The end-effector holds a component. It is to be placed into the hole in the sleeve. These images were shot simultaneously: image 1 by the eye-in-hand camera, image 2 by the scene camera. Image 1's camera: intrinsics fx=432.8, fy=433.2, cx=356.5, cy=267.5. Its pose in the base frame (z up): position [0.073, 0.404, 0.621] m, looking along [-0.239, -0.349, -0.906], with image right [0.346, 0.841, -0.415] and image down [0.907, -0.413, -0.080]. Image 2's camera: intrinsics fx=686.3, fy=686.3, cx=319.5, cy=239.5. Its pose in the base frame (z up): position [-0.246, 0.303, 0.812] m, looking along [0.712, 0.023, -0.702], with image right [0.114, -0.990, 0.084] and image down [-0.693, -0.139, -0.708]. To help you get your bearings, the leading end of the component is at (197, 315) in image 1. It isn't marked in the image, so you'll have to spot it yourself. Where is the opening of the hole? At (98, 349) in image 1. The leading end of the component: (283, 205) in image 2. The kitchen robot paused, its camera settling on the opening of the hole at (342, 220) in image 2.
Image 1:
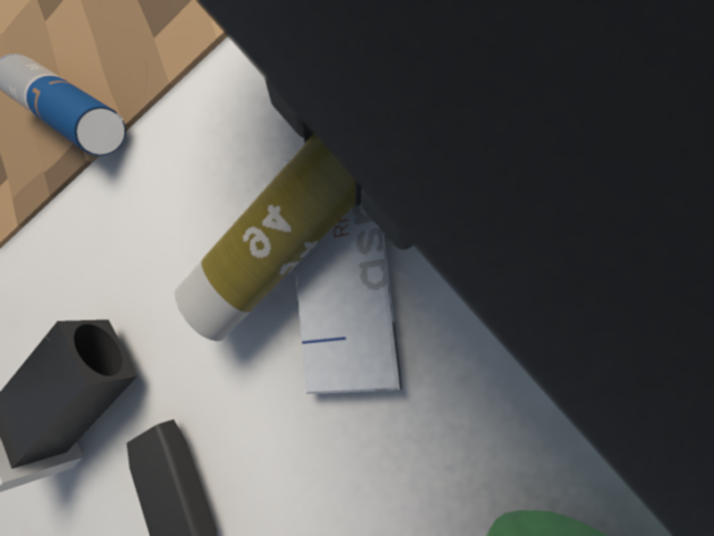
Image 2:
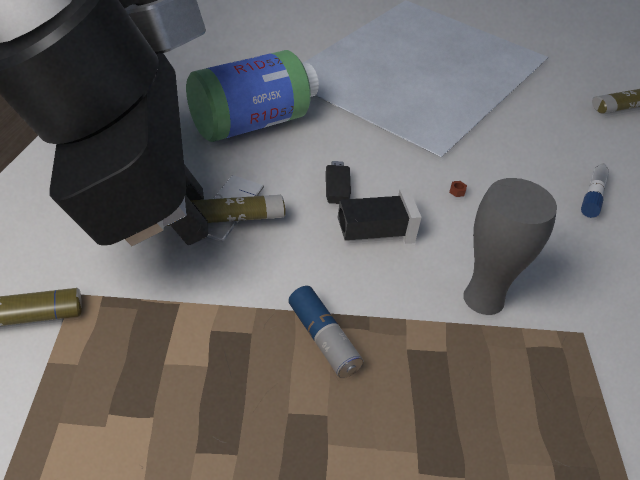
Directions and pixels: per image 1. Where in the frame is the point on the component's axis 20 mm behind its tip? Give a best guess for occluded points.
(253, 255)
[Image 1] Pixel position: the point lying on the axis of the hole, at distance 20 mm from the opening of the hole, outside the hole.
(142, 298)
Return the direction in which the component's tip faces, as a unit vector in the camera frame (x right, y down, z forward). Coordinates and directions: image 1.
[-0.70, 0.67, 0.26]
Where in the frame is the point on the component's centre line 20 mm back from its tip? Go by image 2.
(248, 208)
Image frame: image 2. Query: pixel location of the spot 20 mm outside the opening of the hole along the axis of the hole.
(307, 222)
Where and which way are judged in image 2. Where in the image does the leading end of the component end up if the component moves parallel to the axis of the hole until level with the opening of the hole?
(336, 202)
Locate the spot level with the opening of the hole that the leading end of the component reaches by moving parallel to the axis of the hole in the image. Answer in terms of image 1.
(120, 398)
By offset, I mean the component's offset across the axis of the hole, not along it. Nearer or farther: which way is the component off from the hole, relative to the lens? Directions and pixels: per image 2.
Farther
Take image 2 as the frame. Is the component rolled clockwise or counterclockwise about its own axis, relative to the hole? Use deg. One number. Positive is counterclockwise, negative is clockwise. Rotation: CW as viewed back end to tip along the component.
4
